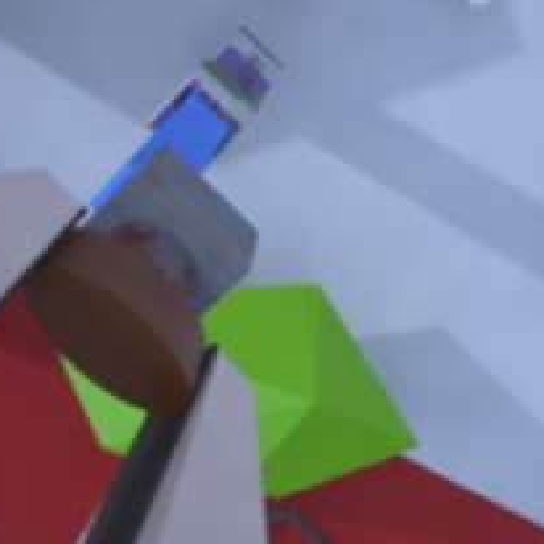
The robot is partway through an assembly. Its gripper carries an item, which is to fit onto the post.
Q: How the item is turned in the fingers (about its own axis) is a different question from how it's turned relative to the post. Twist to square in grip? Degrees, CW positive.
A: +4°
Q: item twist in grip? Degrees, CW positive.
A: -4°
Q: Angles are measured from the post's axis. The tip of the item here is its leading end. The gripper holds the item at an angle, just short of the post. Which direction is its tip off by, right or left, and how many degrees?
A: Left, 2 degrees
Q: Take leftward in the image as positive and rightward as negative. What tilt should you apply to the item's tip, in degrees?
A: -2°
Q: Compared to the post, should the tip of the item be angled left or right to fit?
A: Right.
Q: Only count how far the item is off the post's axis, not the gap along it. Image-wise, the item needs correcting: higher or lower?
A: Higher
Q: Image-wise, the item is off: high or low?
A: Low
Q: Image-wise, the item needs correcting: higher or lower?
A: Higher
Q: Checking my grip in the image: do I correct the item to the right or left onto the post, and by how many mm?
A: Left, 6.5 mm
